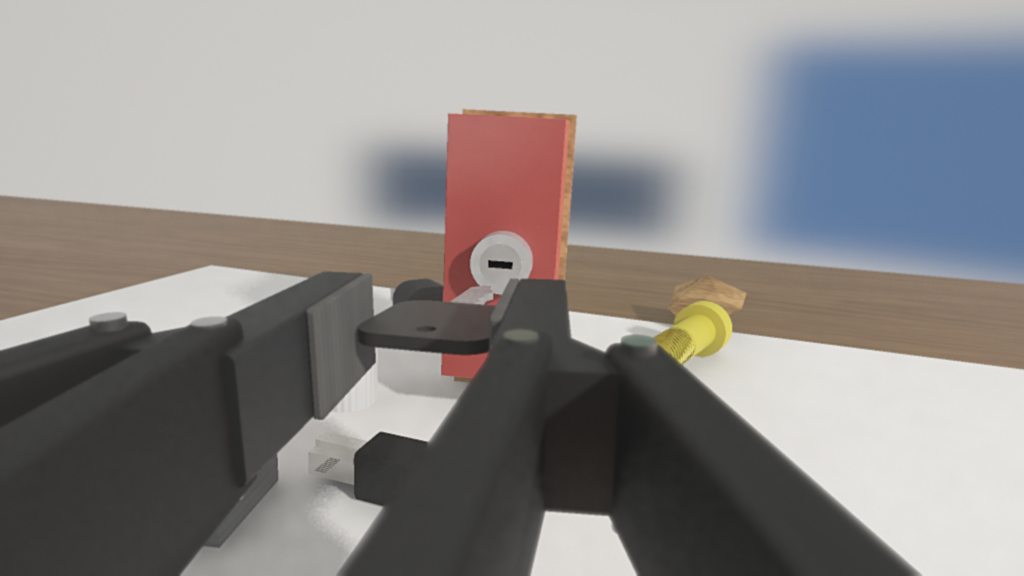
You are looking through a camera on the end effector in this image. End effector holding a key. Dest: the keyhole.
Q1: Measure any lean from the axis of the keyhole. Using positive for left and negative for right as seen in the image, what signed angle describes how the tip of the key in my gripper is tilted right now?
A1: -7°
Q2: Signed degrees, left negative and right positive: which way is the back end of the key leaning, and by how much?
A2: -7°
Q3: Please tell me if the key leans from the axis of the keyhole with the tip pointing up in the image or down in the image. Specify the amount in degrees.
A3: down, 2°
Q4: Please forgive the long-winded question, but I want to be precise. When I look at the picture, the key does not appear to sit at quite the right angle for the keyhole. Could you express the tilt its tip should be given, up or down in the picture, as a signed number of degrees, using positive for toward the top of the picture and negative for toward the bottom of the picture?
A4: +2°
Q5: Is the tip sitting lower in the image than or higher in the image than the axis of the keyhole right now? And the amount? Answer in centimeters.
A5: lower, 0.05 cm
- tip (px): (487, 289)
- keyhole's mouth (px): (500, 264)
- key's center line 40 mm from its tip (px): (433, 330)
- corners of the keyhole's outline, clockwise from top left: (488, 259), (513, 261), (512, 269), (487, 267)
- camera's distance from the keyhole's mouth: 19.2 cm
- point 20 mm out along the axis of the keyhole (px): (490, 279)
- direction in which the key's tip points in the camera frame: [0.24, -0.20, 0.95]
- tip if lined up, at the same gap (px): (485, 287)
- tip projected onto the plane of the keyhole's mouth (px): (502, 266)
